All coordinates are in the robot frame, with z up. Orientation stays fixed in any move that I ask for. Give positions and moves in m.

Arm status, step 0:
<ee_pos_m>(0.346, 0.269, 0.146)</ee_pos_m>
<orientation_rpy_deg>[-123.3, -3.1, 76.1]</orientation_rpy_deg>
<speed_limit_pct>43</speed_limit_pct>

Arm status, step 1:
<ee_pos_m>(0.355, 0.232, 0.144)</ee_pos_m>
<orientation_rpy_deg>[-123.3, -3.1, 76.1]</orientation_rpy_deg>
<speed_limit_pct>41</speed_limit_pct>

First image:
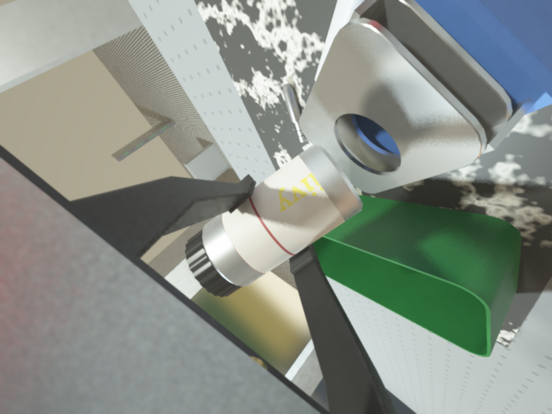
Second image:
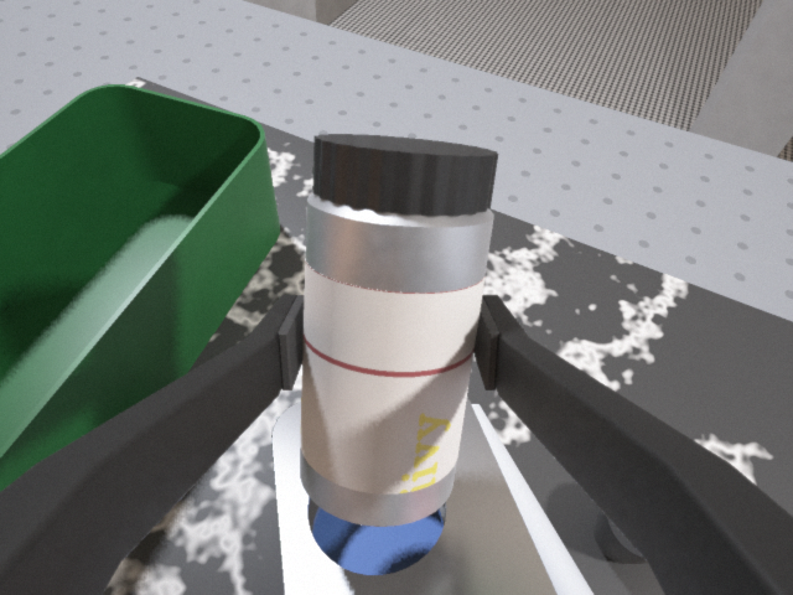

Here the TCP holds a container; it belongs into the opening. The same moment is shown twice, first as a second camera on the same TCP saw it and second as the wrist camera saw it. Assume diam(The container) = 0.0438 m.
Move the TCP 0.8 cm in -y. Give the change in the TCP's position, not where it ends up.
(0.000, -0.008, 0.000)
